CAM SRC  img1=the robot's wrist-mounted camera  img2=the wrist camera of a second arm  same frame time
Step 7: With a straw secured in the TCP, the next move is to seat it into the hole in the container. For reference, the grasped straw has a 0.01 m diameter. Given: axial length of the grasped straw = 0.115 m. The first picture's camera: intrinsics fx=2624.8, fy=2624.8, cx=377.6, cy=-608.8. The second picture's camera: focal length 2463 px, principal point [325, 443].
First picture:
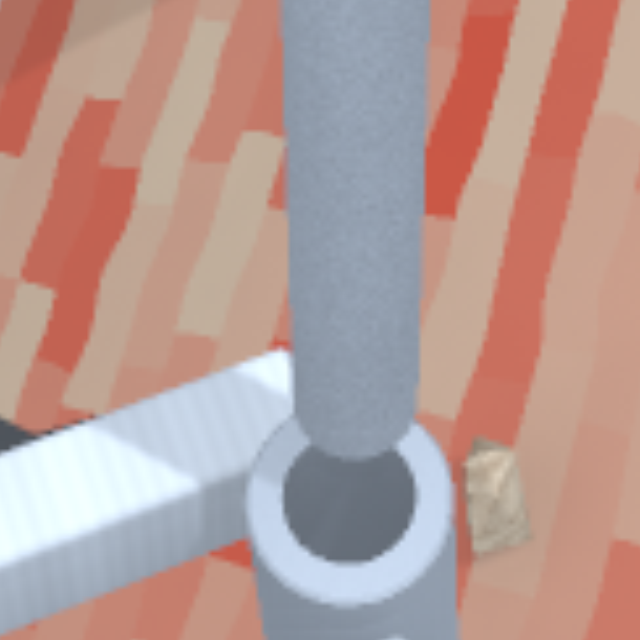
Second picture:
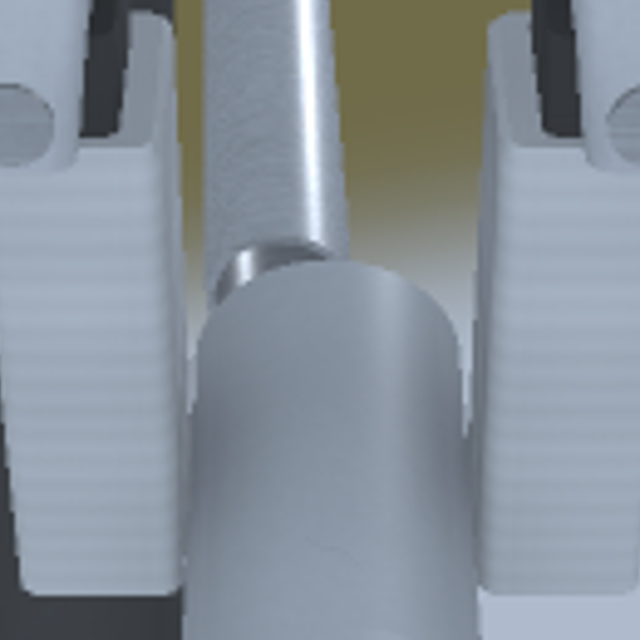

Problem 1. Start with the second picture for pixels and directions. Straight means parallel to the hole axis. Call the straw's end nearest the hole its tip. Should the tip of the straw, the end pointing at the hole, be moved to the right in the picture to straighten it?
No
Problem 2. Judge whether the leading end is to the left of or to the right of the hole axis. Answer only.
Left
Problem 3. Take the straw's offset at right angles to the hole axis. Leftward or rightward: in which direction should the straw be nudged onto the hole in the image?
Rightward
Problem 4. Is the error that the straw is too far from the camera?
Yes
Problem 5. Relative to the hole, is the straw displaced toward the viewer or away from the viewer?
Away from the viewer
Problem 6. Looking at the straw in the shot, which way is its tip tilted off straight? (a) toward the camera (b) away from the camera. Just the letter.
a
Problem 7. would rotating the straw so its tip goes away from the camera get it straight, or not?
yes
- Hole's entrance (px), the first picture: [349, 496]
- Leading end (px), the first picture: [355, 399]
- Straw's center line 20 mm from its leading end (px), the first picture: [355, 260]
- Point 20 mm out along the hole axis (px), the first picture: [338, 379]
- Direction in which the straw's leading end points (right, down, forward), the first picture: [-0.01, 0.76, 0.65]
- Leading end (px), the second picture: [279, 296]
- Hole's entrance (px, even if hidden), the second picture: [327, 359]
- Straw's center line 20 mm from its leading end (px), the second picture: [272, 134]
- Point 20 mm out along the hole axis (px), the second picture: [325, 172]
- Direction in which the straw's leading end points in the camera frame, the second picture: [0.04, 0.64, -0.77]
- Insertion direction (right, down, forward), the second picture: [0.01, 0.68, -0.73]
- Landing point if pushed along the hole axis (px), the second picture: [279, 385]
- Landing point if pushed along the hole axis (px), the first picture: [359, 450]
